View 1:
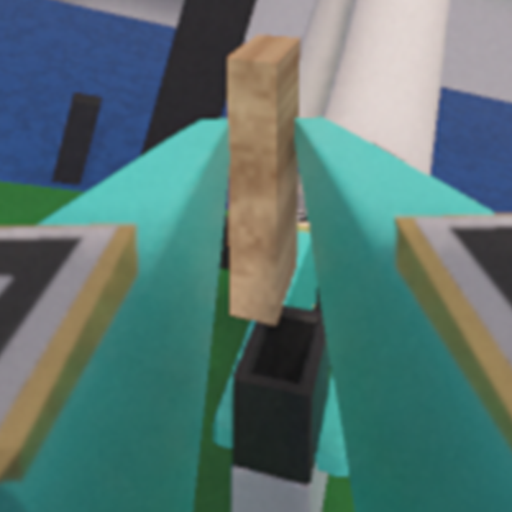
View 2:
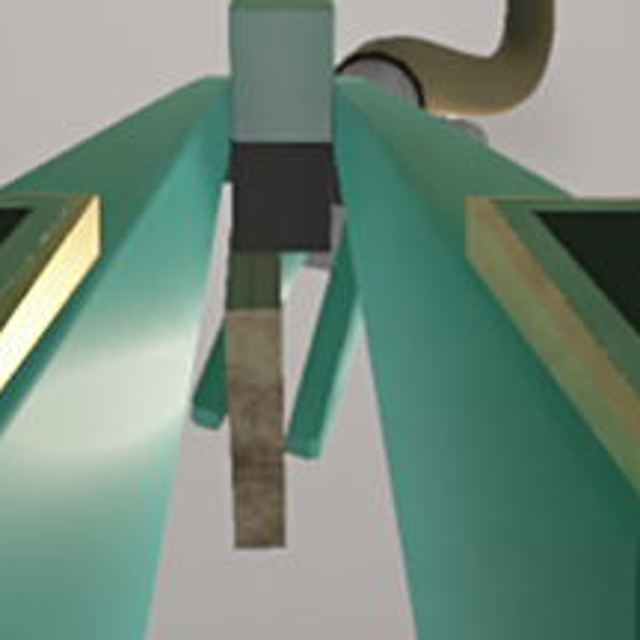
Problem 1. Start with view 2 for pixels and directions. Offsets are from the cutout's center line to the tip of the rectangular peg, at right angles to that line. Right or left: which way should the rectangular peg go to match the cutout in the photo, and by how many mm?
Right, 5 mm

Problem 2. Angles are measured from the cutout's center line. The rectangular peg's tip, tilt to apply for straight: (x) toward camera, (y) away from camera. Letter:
y

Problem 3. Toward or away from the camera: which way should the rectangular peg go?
Away from the camera
